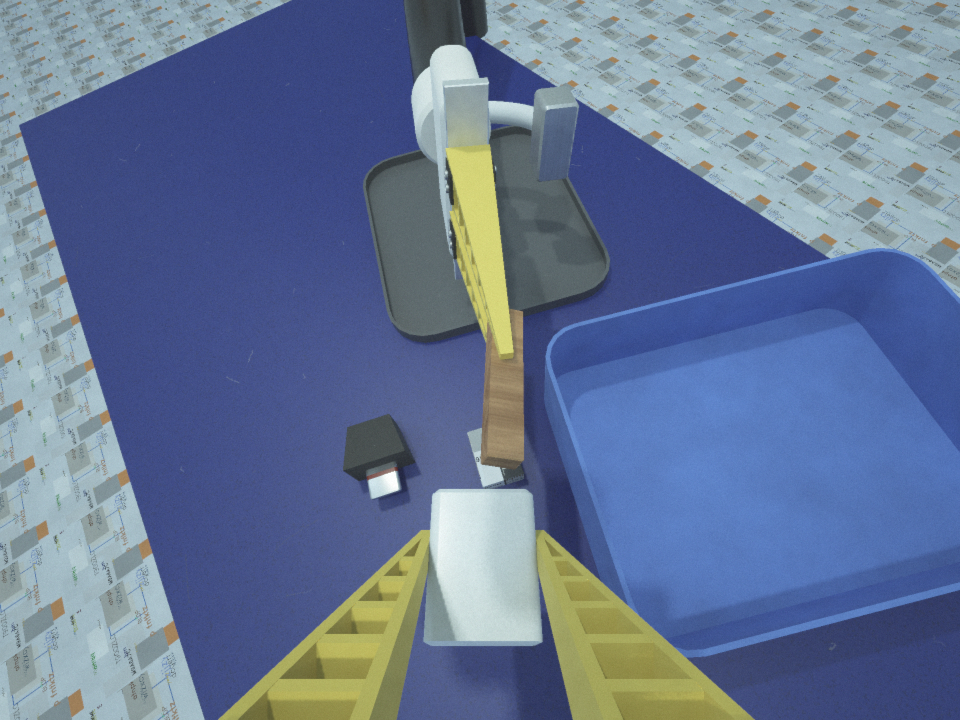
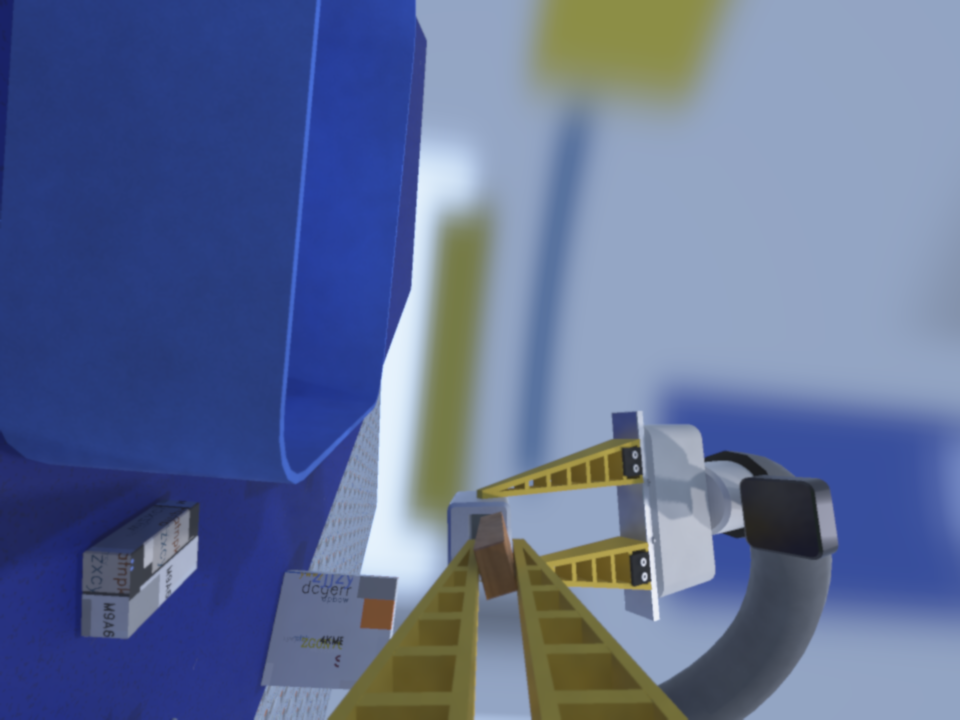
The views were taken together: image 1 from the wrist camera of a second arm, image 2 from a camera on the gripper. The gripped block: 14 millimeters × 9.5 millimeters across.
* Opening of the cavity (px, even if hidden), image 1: (488, 498)
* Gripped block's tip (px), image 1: (501, 463)
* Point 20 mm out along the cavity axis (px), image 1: (487, 446)
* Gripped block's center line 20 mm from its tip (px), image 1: (502, 415)
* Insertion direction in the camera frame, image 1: [0.00, 0.82, -0.57]
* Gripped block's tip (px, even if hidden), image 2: (495, 530)
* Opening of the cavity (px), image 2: (485, 536)
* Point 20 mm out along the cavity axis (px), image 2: (485, 547)
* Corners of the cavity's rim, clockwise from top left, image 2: (468, 514), (502, 513), (503, 559), (469, 560)
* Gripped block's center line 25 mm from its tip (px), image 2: (495, 540)
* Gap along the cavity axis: 11.5 mm
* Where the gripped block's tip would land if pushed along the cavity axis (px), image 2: (495, 525)
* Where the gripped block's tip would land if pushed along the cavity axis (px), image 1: (502, 493)

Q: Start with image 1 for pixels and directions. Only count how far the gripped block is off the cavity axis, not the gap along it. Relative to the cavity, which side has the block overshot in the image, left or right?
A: Right

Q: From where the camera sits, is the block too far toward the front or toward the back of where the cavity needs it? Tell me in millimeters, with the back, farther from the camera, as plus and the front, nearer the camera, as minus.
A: -4.4 mm

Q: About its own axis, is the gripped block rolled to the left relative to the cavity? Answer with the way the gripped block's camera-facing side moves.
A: No

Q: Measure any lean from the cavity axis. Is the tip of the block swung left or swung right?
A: It's swung left.

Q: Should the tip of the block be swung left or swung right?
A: It should be swung right.

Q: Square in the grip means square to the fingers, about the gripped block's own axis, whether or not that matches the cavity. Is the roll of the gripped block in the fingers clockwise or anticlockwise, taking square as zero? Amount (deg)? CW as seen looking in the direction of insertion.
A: 15° anticlockwise

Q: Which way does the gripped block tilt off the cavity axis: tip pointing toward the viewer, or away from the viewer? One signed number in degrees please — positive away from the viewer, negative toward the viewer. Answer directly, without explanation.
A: -1

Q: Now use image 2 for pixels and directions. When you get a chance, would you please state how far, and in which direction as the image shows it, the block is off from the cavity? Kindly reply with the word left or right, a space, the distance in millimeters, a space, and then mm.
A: right 4.5 mm

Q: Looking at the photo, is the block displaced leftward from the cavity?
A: No
